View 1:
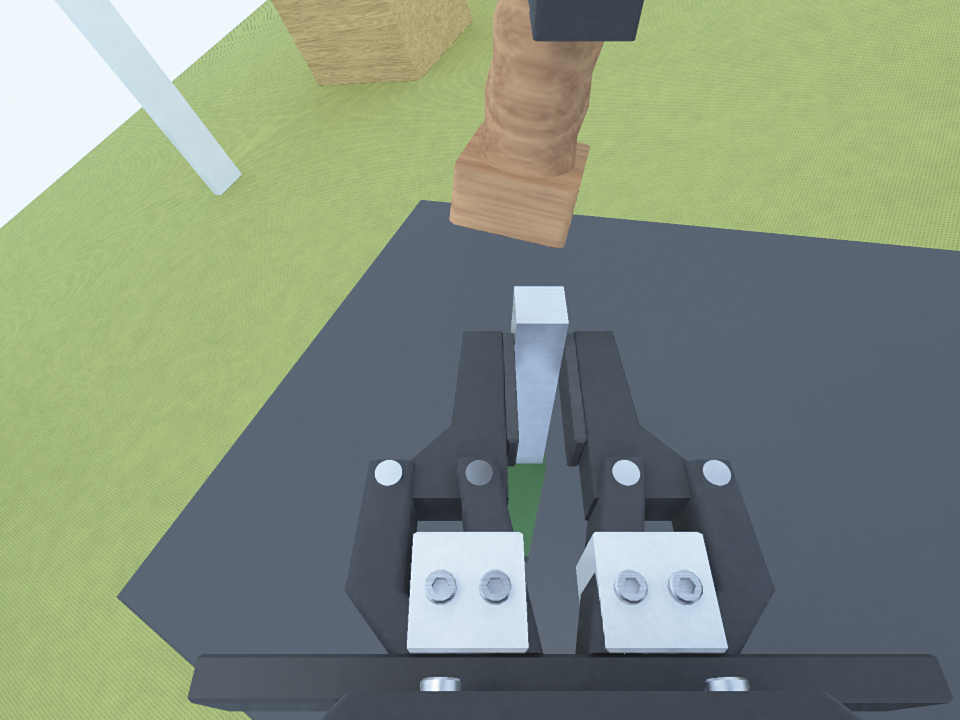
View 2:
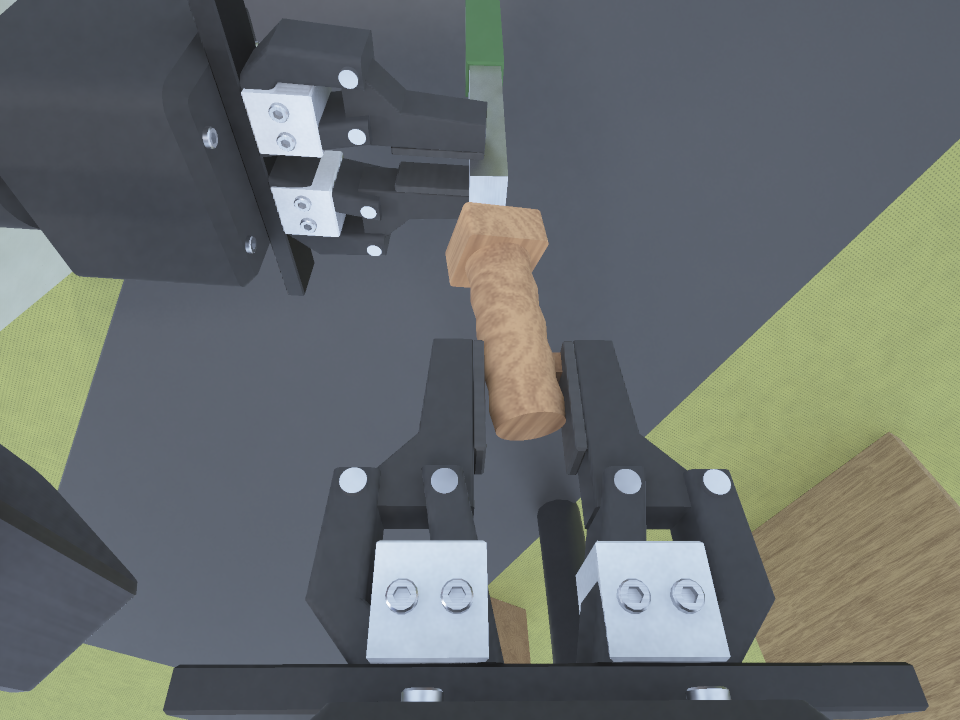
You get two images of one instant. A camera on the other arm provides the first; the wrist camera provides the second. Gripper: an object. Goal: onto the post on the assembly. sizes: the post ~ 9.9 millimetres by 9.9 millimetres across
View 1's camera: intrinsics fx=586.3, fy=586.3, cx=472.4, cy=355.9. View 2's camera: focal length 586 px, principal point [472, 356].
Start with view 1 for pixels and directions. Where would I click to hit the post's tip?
[540, 304]
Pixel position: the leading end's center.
[516, 209]
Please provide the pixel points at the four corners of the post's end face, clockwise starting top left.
[514, 286], [563, 286], [568, 323], [516, 323]
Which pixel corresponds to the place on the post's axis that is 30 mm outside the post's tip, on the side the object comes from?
[558, 169]
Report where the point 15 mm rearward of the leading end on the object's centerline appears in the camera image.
[532, 118]
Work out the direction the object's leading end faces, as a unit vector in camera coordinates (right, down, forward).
[-0.11, 0.73, 0.68]
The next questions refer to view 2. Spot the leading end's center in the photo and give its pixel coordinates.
[491, 232]
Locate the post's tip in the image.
[488, 191]
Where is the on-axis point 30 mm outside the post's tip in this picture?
[491, 274]
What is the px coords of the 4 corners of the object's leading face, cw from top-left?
[464, 200], [542, 209], [514, 260], [443, 254]
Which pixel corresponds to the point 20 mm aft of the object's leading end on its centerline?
[505, 302]
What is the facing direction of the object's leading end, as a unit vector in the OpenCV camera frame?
[-0.14, -0.87, 0.48]
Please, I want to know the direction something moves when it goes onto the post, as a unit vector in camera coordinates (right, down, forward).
[-0.01, -0.81, 0.58]
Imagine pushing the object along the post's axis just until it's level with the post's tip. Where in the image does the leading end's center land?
[489, 172]
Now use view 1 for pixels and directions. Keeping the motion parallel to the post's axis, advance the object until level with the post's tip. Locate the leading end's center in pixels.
[509, 304]
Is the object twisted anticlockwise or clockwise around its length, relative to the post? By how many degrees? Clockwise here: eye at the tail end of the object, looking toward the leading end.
15° clockwise
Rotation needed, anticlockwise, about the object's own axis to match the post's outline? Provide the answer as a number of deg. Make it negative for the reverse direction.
15
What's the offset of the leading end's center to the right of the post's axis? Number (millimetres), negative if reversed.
-6
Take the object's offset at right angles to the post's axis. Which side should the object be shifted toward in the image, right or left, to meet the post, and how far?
Right, 6 mm
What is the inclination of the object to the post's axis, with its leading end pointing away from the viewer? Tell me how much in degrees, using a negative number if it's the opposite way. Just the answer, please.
-9
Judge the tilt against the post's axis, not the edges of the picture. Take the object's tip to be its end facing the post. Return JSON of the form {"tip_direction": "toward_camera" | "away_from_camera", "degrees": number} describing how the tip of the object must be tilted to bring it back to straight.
{"tip_direction": "away_from_camera", "degrees": 9}
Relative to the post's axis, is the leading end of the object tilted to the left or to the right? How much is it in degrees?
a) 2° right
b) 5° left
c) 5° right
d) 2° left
b
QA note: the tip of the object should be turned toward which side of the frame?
Right
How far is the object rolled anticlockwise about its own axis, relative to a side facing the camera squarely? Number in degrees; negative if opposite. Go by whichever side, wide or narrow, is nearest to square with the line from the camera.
-6
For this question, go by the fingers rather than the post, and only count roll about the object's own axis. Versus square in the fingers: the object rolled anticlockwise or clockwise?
clockwise
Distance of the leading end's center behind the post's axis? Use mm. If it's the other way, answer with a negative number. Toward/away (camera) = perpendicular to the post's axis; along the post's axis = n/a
-1
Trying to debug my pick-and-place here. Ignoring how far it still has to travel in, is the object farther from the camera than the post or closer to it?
Closer
